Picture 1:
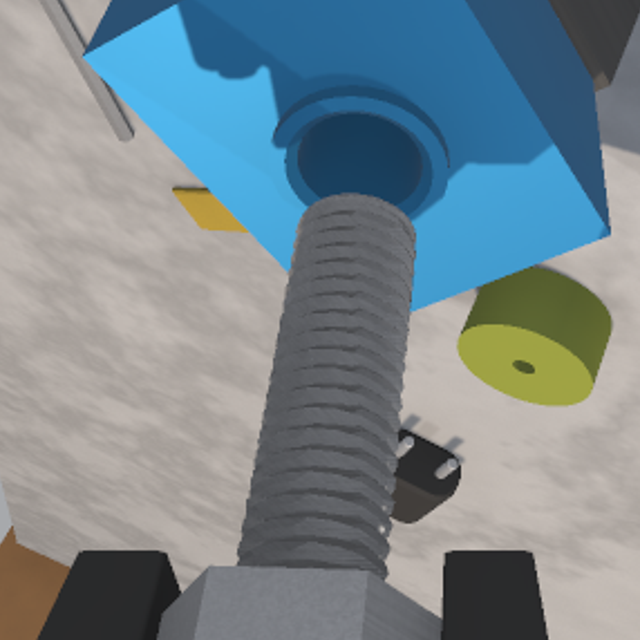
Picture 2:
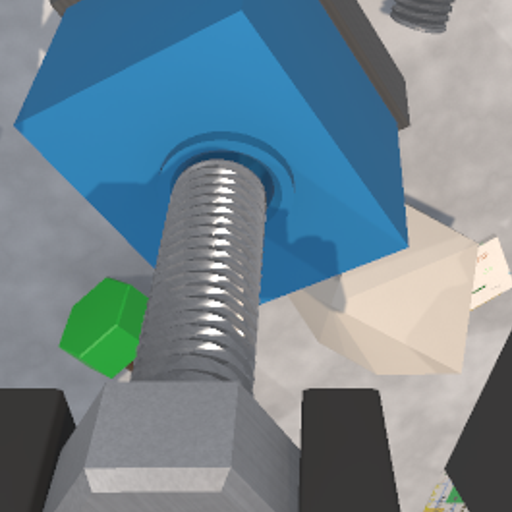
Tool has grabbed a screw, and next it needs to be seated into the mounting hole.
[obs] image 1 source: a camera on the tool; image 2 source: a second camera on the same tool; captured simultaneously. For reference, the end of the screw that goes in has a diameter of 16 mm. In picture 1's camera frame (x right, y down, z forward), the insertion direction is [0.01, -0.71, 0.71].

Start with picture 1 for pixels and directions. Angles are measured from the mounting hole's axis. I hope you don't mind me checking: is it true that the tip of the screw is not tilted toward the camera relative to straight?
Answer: No

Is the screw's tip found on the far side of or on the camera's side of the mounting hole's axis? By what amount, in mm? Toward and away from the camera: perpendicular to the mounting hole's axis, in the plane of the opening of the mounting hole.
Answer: far side, 5 mm

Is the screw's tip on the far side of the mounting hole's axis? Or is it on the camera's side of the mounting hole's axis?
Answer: far side

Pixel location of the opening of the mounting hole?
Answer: (359, 171)

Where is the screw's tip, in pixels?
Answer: (358, 232)

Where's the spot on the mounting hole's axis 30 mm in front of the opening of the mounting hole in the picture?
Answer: (333, 340)

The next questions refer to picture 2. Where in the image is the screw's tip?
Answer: (220, 196)

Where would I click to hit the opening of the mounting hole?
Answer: (226, 193)

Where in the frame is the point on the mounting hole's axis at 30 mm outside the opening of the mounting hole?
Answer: (208, 327)

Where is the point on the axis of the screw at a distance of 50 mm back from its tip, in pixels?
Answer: (183, 442)

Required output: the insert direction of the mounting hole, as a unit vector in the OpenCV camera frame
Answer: [-0.01, -0.64, 0.77]

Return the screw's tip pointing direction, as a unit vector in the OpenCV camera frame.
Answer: [-0.02, -0.55, 0.83]

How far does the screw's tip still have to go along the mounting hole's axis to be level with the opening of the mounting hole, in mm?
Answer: 6 mm

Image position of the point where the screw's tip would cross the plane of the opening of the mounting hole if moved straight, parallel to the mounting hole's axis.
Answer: (223, 171)

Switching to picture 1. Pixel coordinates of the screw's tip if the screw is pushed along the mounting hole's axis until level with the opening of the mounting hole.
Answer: (362, 200)
